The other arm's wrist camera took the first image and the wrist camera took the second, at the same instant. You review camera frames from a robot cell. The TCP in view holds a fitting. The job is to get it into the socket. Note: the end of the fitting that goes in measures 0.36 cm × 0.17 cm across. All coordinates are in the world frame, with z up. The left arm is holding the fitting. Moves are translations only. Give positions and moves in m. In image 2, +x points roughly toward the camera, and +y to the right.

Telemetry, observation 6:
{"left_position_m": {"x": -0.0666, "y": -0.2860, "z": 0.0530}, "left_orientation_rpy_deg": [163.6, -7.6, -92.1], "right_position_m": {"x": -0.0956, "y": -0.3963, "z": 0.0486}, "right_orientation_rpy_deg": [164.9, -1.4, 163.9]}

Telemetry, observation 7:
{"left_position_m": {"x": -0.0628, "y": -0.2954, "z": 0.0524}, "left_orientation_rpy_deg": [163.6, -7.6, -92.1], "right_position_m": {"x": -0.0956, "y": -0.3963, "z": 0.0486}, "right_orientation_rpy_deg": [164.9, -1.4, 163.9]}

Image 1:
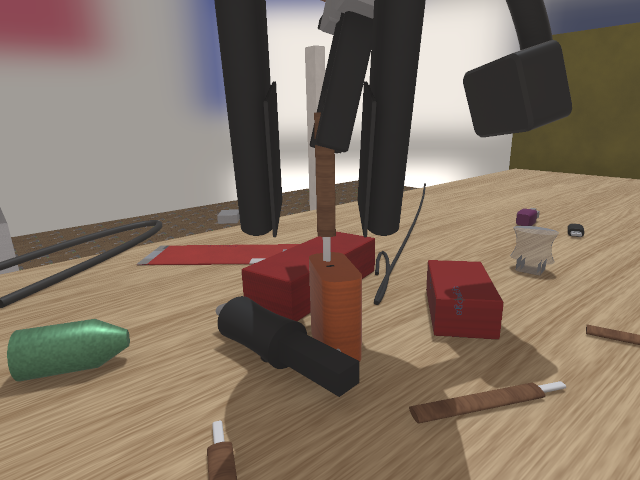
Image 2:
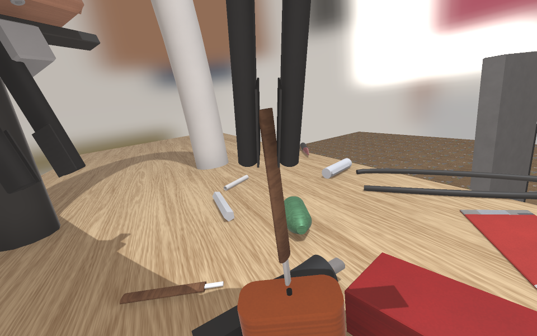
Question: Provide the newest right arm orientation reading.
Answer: [164.9, -1.4, 163.9]
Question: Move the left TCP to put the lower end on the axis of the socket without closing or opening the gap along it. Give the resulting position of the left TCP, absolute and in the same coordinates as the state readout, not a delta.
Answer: {"x": -0.0612, "y": -0.2955, "z": 0.0524}
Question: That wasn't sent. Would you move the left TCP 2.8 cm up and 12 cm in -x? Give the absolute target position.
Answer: {"x": -0.1828, "y": -0.2954, "z": 0.0804}
